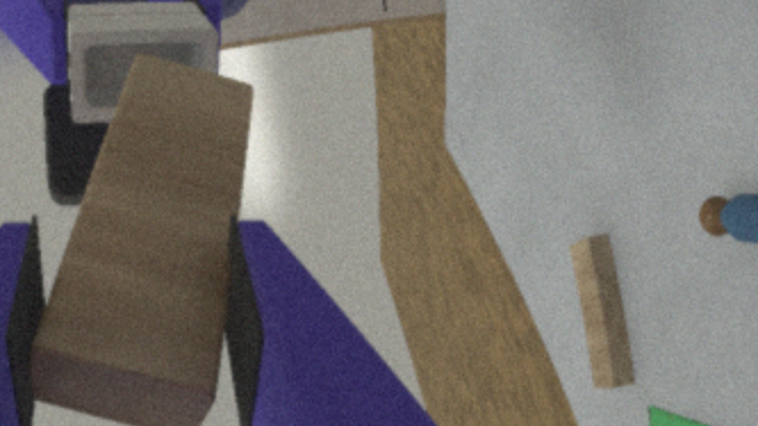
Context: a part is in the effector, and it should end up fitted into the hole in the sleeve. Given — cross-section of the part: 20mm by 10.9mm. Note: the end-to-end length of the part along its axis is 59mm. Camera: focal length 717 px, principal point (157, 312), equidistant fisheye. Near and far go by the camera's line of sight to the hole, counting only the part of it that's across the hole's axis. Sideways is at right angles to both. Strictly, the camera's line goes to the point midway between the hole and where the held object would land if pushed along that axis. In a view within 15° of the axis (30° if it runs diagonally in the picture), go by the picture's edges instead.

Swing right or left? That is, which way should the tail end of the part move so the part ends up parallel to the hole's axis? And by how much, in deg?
right, 20°
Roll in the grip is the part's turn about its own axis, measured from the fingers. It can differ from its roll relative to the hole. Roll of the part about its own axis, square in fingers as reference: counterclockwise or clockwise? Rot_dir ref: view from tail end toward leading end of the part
clockwise
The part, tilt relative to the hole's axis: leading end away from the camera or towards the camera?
towards
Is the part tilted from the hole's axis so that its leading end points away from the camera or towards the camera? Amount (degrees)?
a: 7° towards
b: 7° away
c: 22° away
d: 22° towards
a
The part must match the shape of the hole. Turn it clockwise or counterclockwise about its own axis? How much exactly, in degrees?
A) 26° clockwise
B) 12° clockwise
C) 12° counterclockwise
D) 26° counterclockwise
C
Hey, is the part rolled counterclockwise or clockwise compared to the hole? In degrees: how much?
clockwise, 12°
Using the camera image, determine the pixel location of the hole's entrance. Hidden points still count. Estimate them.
(144, 75)
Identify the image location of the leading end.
(188, 93)
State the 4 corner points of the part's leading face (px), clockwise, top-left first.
(136, 50), (256, 84), (237, 135), (124, 103)
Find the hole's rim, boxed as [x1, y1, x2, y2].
[84, 43, 203, 109]
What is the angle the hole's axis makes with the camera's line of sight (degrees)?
19°
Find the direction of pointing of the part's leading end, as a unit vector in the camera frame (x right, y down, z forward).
[0.16, -0.76, 0.63]
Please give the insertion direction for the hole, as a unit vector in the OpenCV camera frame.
[-0.13, -0.60, 0.79]
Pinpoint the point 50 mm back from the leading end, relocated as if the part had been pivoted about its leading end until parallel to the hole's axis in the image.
(267, 254)
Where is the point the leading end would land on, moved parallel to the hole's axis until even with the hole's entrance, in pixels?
(177, 71)
